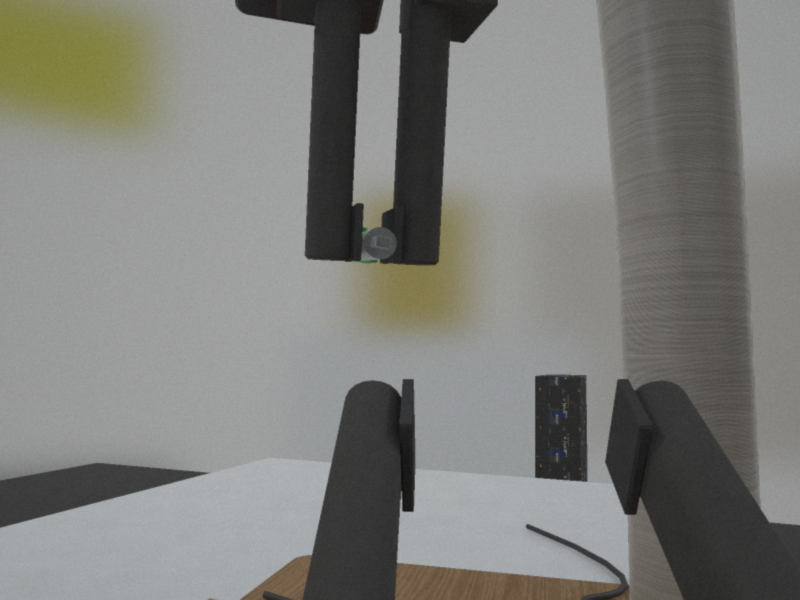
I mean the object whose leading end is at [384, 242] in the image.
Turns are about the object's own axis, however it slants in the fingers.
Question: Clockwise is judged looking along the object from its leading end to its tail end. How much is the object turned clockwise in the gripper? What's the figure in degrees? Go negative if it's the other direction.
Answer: 8.6
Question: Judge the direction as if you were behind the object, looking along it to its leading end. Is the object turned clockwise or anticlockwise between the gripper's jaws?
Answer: anticlockwise
